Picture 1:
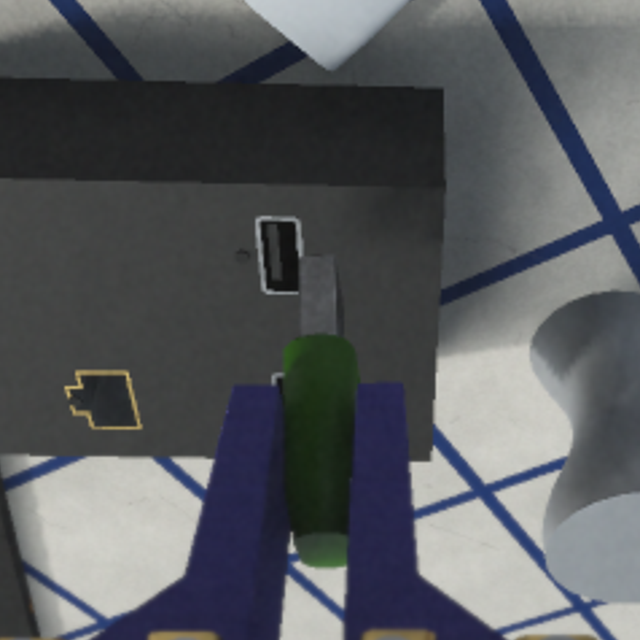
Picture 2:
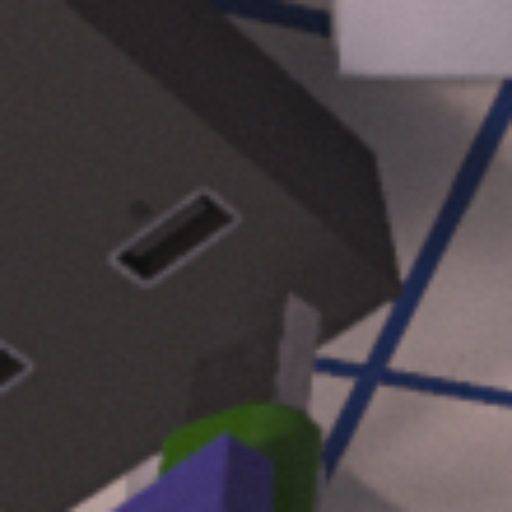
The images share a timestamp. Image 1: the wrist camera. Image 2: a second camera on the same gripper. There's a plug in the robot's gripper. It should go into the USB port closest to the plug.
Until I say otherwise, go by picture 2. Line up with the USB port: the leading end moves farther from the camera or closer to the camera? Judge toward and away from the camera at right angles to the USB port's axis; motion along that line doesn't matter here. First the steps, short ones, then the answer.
Picture 2: leading end at (260, 319), USB port at (174, 238)
Picture 1: leading end at (321, 280), USB port at (280, 256)
Let g be the gap along the axis, d the offset away from picture 2's camera, and s the offset to the right in picture 2
s ≈ 7.8 mm
In picture 2 it looks 7.9 mm out along the axis: 0.66 g + 0.75 d - 0.03 s = 7.9
In picture 1 it looks 5.5 mm across the axis (right is positive): 0.86 d + 0.5 s = 5.5
Solving: g = 10.2 mm, d = 1.9 mm
Final answer: closer
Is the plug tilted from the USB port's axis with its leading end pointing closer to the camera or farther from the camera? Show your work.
If it were straight, the plug would be seen about 45° from end-on
It's seen about 59° from end-on
Its tail end leans 59 - 45 = 14° farther from the camera, so its leading end points closer to the camera
Final answer: closer
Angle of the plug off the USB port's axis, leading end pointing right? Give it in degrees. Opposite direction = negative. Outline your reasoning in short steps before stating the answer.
Leading end at (260, 319)
10 mm back along its center line: (245, 414)
If it were straight, that would be at (267, 399)
The difference has a component of 22.2 px left
At about 11.15 px/mm, that's 22.2 / 11.15 = 2.0 mm
Its tail end leans asin(2.0 / 10) = 12° that way, so its leading end points right
Final answer: +12
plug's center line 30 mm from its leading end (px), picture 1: (325, 503)
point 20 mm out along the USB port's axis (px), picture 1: (267, 361)
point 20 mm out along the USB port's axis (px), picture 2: (178, 388)
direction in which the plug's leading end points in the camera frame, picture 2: [0.15, -0.75, 0.64]
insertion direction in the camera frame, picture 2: [-0.04, -0.57, 0.82]
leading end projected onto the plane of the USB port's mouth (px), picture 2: (253, 247)
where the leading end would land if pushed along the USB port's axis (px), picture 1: (326, 229)
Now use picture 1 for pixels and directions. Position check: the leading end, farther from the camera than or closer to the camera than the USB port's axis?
closer
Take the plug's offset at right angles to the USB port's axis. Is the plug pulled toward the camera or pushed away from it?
pulled
